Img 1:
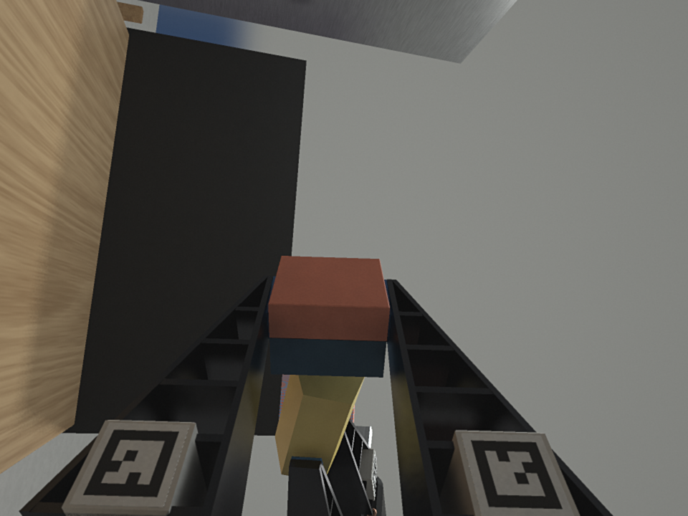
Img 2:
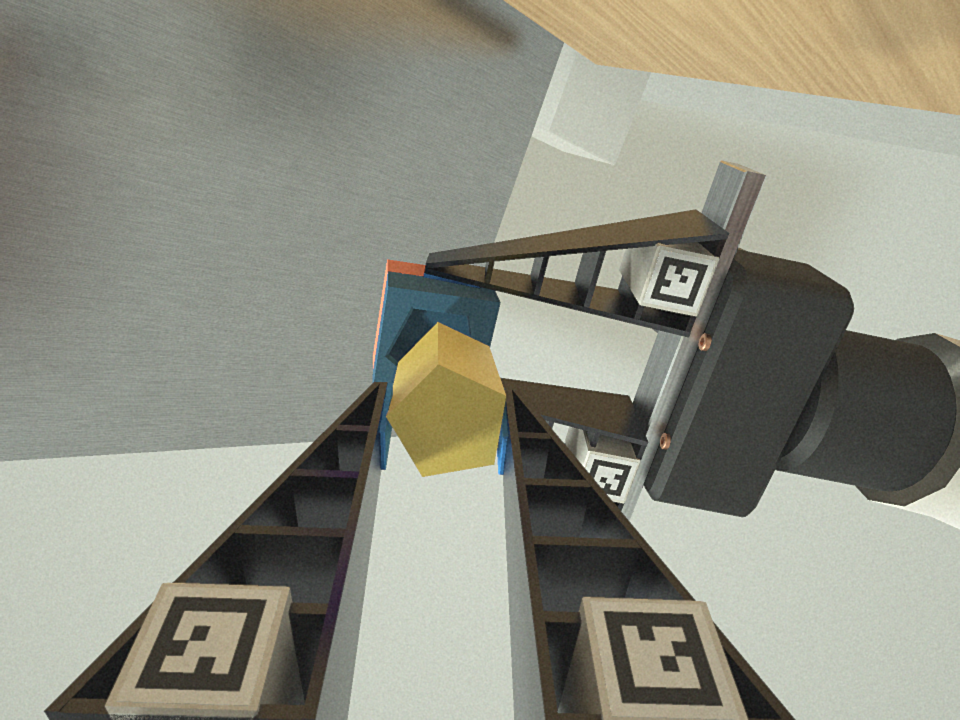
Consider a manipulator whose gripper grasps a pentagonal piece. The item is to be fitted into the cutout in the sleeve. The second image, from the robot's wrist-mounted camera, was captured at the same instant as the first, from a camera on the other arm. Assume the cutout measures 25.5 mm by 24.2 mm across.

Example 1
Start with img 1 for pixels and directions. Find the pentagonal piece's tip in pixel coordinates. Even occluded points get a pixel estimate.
(329,374)
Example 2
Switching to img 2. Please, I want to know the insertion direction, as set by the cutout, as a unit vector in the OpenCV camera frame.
[-0.12, -0.46, 0.88]
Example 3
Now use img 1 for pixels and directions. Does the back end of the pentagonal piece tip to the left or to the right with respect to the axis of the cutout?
left
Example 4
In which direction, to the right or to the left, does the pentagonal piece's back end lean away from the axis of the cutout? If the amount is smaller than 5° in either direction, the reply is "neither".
left
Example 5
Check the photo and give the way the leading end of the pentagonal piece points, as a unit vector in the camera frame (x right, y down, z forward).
[0.22, -0.83, -0.51]
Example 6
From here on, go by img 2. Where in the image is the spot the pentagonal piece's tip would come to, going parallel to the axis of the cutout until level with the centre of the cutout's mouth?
(443,352)
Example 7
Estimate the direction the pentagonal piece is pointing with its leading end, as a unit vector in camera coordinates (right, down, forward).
[-0.04, -0.26, 0.96]
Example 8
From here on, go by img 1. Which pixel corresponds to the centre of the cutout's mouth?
(327,343)
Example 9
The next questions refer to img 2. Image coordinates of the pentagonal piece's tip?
(446,368)
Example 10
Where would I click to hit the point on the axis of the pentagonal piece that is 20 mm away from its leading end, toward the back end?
(447,391)
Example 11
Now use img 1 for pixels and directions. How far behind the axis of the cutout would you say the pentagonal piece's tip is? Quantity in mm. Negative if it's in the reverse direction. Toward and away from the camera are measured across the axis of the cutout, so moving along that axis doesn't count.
-2
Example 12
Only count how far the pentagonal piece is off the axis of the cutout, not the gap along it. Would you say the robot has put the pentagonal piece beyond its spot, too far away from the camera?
No
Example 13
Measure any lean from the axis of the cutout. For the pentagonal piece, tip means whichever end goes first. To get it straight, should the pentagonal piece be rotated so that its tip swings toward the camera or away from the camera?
Away from the camera
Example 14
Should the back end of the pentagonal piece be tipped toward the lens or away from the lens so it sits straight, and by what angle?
Toward the lens, 6.7°
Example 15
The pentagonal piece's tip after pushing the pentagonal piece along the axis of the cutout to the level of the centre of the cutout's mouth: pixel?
(330,348)
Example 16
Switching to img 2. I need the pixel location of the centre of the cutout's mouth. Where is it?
(435,348)
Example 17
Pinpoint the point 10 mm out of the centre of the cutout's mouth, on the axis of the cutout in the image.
(438,364)
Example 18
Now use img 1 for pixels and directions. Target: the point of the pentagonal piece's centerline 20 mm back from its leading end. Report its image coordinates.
(317,413)
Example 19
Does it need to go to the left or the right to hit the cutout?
left
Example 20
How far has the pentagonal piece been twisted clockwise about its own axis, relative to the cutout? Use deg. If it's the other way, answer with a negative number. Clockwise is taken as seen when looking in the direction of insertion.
16.1
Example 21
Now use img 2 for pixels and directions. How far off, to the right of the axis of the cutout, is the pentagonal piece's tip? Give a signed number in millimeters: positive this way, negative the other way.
2
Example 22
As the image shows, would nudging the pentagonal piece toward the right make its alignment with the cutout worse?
Yes
